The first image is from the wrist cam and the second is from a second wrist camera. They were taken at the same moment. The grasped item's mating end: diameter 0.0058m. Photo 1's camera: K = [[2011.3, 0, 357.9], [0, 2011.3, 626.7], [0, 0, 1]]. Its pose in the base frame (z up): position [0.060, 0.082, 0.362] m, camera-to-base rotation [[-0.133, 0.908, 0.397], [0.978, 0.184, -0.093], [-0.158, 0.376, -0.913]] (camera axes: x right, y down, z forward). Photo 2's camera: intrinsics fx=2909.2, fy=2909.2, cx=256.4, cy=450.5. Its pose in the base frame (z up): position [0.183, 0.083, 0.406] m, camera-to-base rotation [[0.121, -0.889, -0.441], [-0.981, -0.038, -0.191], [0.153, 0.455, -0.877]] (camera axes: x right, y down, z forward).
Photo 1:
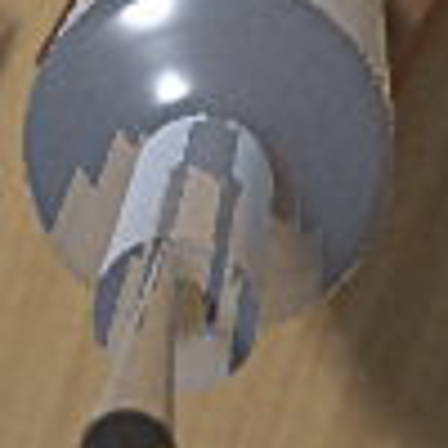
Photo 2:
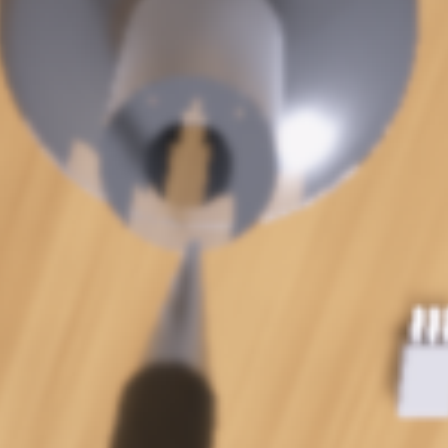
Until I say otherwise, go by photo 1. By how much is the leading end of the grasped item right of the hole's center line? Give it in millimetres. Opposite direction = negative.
-2
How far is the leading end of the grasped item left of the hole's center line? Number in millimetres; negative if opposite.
2
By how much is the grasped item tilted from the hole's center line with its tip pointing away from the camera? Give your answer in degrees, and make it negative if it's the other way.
-1.5
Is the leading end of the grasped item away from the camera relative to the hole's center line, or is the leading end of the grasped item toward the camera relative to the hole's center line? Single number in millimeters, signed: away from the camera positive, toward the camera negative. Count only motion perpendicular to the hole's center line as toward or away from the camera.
-6
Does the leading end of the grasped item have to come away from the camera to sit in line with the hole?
yes
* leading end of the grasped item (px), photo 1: (167, 250)
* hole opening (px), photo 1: (175, 317)
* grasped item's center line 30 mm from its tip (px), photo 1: (138, 401)
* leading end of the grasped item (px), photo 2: (194, 246)
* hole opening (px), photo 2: (188, 164)
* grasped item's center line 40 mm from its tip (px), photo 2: (166, 415)
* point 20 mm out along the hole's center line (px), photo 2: (178, 242)
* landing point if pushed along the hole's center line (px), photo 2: (194, 242)
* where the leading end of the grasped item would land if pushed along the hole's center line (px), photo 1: (168, 245)
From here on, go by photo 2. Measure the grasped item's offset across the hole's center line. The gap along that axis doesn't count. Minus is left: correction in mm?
-1 mm
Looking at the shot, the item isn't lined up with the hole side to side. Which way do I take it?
Left
